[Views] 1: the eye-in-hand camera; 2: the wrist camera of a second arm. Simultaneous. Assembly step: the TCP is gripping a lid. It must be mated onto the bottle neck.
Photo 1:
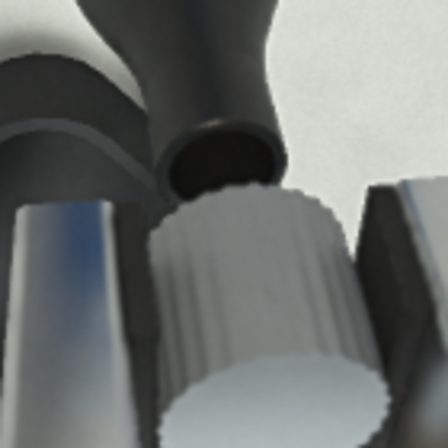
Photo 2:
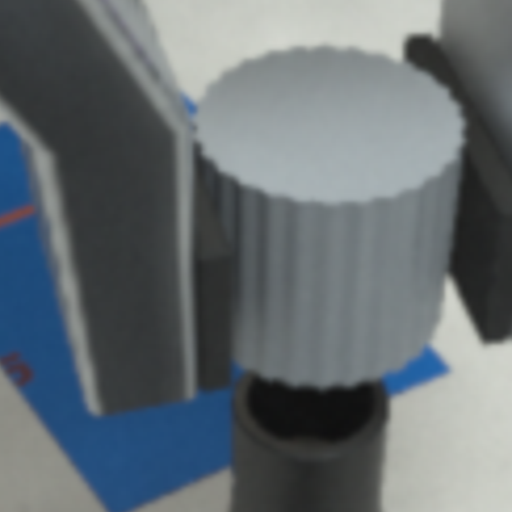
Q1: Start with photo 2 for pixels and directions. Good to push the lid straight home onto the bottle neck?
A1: Yes. It's lined up and straight, so slide it straight on.
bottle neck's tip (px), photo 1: [222, 171]
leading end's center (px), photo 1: [242, 258]
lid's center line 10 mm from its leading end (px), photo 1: [259, 343]
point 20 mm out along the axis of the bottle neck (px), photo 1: [254, 327]
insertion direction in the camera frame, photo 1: [-0.05, -0.69, 0.73]
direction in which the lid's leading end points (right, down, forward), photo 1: [-0.05, -0.69, 0.73]
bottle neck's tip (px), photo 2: [311, 399]
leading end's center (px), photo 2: [319, 300]
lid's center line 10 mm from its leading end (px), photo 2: [324, 207]
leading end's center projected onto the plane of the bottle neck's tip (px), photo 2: [314, 399]
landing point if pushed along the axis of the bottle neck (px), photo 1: [225, 172]
